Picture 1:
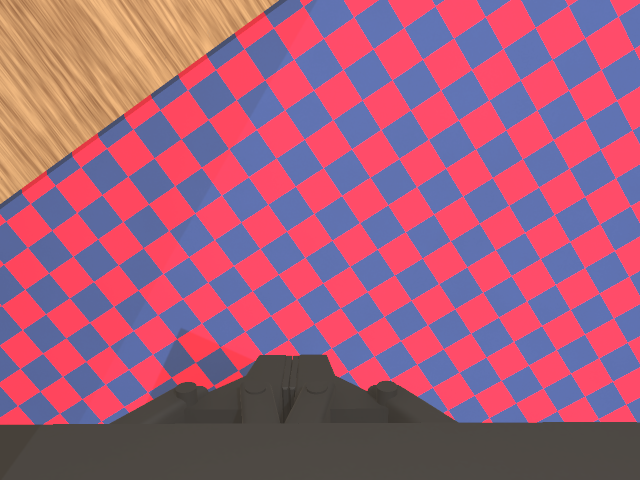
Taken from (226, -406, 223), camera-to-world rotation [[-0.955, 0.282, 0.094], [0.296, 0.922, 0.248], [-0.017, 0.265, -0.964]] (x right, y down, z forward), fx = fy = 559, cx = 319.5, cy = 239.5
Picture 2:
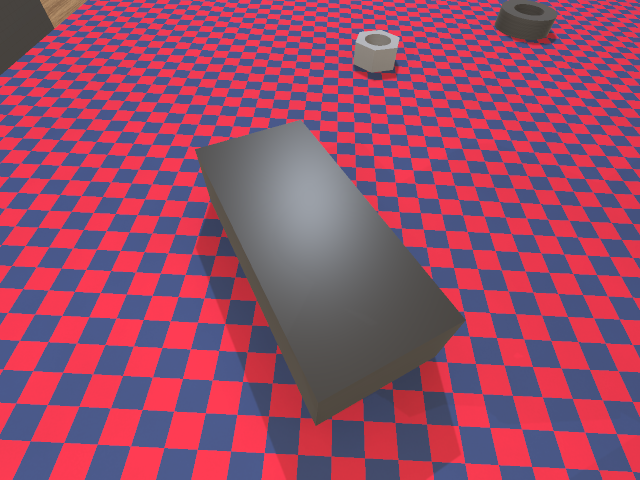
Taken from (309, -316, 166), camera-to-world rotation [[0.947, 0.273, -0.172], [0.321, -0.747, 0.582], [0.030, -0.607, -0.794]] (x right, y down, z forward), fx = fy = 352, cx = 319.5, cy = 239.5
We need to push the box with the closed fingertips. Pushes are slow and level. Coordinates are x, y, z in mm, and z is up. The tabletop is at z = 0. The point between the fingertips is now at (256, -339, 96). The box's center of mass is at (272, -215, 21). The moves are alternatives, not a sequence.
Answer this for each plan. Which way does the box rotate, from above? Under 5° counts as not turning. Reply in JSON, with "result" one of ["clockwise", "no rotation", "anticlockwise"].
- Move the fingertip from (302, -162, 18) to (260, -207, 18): {"result": "anticlockwise"}
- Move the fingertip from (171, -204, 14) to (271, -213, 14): {"result": "clockwise"}
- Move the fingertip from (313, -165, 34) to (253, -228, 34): {"result": "anticlockwise"}
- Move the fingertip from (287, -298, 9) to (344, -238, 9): {"result": "anticlockwise"}
